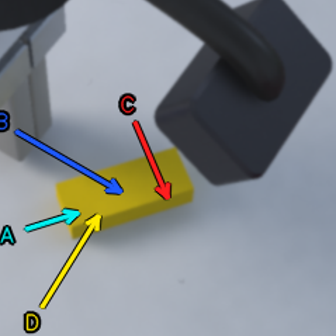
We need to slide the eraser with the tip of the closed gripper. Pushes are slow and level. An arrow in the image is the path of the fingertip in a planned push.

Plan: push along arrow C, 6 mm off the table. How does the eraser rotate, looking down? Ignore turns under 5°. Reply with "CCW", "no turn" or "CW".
CW
